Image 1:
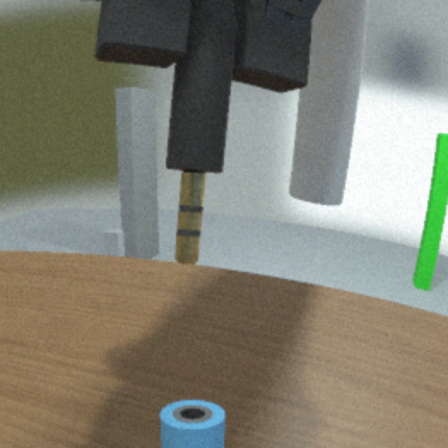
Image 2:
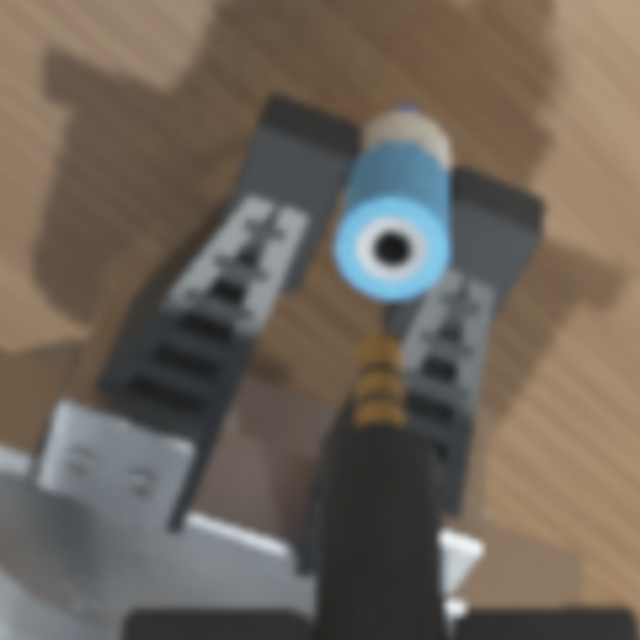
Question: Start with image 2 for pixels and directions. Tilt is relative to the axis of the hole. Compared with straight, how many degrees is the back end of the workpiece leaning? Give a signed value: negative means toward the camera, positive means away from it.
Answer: +5°
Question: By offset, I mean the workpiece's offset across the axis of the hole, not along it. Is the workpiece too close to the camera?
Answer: Yes.
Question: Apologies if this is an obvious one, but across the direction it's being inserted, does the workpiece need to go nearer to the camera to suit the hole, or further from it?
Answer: further
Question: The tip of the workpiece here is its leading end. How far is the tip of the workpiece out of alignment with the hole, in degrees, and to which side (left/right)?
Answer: 4 degrees, left
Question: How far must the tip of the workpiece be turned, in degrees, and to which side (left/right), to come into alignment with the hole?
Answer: 4 degrees, right
